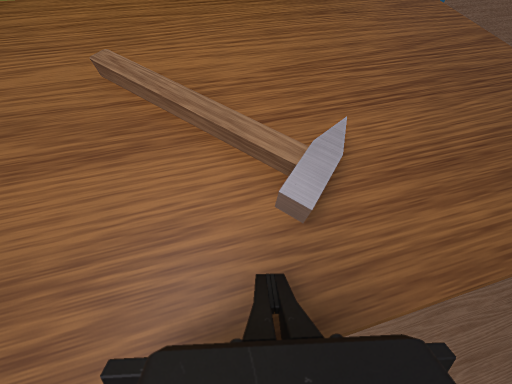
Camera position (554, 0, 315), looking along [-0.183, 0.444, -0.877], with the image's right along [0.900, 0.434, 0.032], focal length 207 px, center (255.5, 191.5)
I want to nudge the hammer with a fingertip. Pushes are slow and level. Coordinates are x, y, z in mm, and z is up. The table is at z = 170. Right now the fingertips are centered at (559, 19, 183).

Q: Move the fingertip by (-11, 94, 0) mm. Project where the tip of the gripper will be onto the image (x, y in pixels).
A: (304, 158)

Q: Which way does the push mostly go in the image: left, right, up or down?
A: up

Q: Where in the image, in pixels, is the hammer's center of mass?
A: (292, 159)

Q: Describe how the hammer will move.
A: It slides, and turns counterclockwise by about 15° (seen from above).
